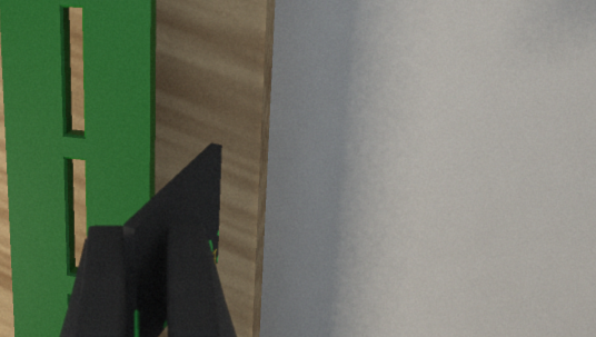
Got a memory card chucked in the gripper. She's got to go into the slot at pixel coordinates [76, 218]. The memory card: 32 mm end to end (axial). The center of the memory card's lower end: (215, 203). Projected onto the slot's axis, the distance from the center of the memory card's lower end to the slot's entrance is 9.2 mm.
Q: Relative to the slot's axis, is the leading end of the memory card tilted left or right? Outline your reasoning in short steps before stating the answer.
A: Leading end at (215, 203)
30 mm back along its center line: (136, 289)
If it were straight, that would be at (168, 279)
The difference has a component of 34.2 px left
At about 6.5 px/mm, that's 34.2 / 6.5 = 5.3 mm
Its tail end leans asin(5.3 / 30) = 10° that way, so its leading end points right
=> right

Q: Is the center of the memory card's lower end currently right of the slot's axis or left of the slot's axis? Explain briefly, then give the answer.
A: Leading end at (215, 203), slot at (76, 218)
Gap along the axis ≈ 9.2 mm
Pushed straight in, it lands at (225, 185)
Its miss has a component of 150.3 px right
Scale that way ≈ 4.81 px/mm
Offset = 150.3 / 4.81 = 31.2 mm
=> right

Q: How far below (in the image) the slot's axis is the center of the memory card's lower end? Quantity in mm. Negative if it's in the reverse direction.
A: -11.5

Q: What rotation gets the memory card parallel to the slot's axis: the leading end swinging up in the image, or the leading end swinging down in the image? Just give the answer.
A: down

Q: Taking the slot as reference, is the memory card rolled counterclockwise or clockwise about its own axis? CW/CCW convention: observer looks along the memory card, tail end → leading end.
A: clockwise

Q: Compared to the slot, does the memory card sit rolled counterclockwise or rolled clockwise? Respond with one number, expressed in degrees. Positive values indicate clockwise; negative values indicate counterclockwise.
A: 2

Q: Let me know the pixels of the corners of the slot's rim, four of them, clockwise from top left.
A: (65, 159), (84, 161), (86, 276), (68, 273)

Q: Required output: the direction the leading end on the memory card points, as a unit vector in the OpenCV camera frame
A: [0.49, -0.33, 0.81]
